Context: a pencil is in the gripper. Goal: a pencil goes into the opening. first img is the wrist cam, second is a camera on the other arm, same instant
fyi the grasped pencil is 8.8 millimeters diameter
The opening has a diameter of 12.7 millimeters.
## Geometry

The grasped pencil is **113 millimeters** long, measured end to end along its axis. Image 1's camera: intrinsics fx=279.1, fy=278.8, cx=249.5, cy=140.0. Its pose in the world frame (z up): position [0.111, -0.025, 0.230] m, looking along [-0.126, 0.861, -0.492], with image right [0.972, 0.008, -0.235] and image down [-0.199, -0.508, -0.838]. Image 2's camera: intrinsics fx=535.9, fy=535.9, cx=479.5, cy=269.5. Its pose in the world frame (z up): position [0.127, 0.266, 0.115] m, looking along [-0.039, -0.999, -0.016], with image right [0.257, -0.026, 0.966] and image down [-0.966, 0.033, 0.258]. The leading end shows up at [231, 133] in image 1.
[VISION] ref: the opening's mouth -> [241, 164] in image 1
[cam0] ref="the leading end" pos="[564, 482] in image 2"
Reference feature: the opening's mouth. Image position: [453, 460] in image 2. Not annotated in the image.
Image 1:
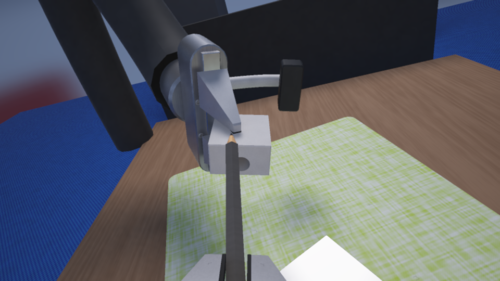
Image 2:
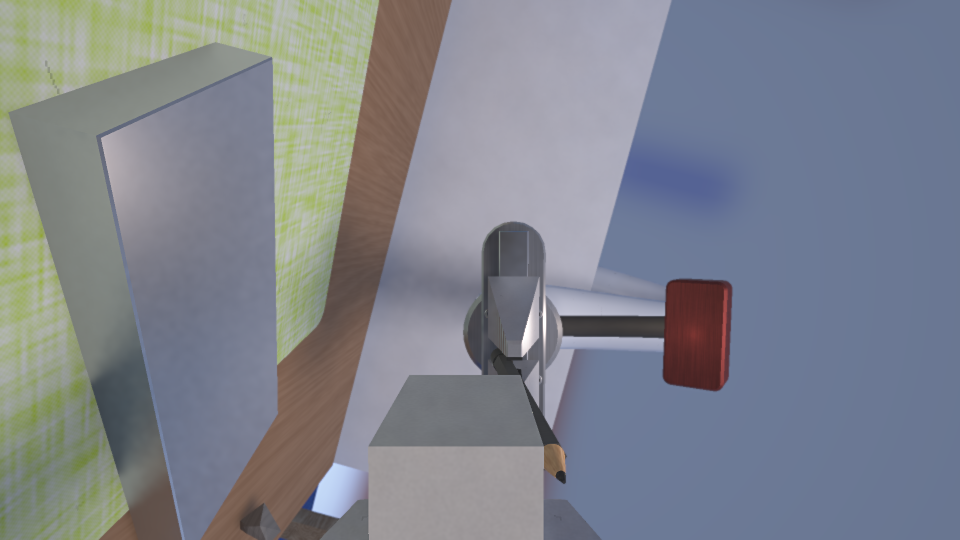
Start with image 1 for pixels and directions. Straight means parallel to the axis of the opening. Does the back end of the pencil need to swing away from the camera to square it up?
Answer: No

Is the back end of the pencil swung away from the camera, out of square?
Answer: Yes

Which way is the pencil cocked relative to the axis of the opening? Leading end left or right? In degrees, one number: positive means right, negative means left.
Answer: -5

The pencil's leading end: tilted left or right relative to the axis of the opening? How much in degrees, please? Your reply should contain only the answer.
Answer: 5 degrees left

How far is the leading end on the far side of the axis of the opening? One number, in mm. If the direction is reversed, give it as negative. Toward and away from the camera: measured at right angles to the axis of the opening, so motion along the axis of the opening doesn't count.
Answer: -27

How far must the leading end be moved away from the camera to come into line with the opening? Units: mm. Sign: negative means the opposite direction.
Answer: 27
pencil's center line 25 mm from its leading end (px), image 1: [232, 158]
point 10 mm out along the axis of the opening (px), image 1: [240, 172]
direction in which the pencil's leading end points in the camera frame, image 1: [-0.07, -0.62, 0.79]
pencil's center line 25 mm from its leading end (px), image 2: [542, 439]
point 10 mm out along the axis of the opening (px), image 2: [455, 445]
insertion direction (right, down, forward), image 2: [0.00, 0.03, -1.00]
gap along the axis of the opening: 3 mm
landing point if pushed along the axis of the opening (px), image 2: [566, 487]
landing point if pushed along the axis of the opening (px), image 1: [231, 131]

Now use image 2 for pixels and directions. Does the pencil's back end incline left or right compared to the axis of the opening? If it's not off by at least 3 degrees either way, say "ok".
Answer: left
